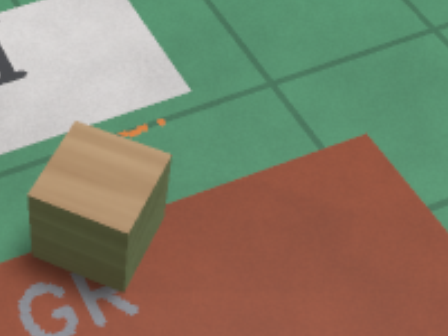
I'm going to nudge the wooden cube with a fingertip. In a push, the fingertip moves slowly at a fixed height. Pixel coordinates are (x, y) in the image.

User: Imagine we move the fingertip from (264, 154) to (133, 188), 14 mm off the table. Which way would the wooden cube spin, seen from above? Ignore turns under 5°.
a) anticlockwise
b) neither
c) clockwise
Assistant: b
